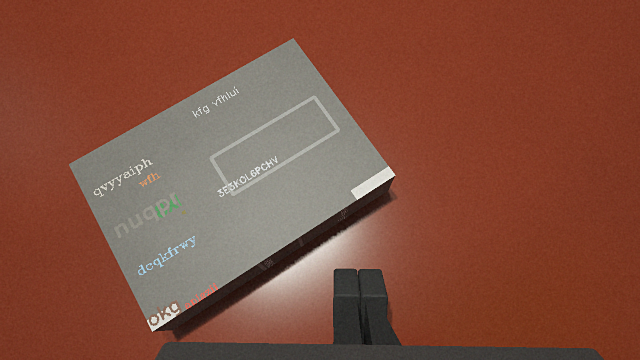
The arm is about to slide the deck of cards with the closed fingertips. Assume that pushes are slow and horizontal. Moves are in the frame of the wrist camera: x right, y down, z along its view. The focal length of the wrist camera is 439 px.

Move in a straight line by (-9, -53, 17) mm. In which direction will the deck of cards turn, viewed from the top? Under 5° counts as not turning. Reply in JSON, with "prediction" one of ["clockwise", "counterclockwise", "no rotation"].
{"prediction": "counterclockwise"}
